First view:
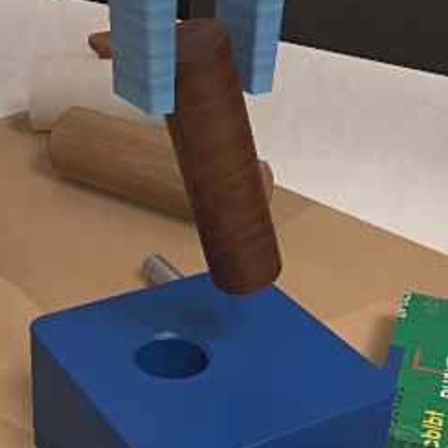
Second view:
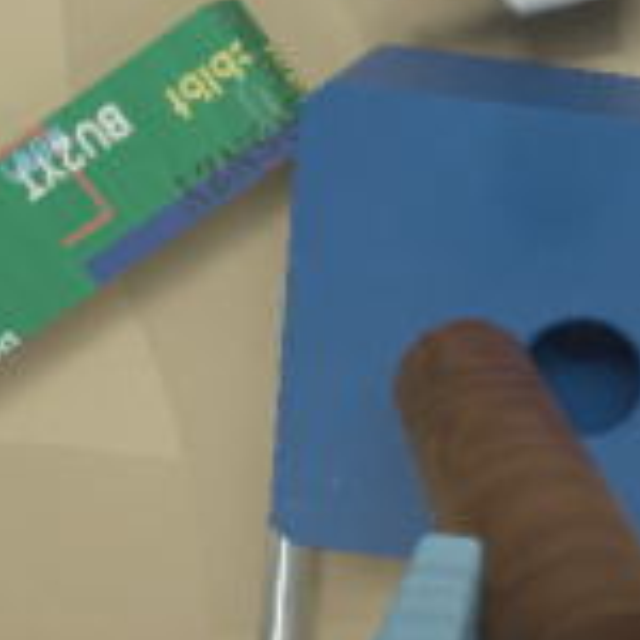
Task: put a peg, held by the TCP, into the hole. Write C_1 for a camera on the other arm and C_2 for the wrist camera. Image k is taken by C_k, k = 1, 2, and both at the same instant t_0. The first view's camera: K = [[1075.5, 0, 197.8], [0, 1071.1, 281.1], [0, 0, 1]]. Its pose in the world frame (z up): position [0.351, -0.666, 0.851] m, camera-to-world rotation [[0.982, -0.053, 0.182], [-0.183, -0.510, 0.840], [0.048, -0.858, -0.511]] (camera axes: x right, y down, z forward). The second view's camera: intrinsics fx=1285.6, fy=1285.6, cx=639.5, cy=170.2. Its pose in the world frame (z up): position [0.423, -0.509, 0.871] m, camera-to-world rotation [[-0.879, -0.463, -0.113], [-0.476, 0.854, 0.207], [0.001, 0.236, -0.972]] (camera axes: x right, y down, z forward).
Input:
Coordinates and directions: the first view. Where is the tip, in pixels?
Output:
(246, 270)

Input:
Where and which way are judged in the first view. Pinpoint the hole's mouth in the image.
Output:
(171, 354)

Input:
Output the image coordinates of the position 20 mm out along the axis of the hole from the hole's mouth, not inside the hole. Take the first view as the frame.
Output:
(174, 290)

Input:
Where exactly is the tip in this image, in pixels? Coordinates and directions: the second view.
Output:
(463, 384)

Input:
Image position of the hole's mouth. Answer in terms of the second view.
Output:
(581, 383)

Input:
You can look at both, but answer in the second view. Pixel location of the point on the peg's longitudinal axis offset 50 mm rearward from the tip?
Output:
(565, 601)

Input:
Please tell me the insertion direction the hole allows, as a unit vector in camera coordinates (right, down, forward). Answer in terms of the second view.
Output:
[0.00, -0.24, 0.97]

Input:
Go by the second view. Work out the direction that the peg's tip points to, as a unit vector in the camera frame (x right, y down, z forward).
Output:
[-0.32, -0.26, 0.91]

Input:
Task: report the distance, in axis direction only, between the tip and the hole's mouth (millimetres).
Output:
26.6 mm

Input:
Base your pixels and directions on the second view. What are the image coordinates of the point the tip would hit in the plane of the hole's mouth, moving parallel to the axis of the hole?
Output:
(487, 313)

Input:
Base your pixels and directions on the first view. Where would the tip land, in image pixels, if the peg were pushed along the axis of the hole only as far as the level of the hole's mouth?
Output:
(239, 357)

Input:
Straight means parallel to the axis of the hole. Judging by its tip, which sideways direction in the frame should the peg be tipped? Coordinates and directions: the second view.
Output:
Right

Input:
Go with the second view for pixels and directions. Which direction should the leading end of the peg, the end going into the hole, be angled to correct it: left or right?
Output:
right

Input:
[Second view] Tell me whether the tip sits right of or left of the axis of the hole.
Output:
left

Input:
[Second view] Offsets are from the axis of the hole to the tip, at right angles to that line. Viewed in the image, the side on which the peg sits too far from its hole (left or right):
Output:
Left

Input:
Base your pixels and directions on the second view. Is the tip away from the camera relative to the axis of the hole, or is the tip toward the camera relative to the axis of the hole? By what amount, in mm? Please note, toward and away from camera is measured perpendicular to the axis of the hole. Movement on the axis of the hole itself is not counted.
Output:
toward, 7.9 mm

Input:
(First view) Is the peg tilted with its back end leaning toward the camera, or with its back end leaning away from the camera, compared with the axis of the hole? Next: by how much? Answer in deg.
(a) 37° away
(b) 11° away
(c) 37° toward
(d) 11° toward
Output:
d

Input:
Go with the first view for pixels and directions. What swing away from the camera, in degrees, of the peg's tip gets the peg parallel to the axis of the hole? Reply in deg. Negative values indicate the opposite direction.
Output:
-11
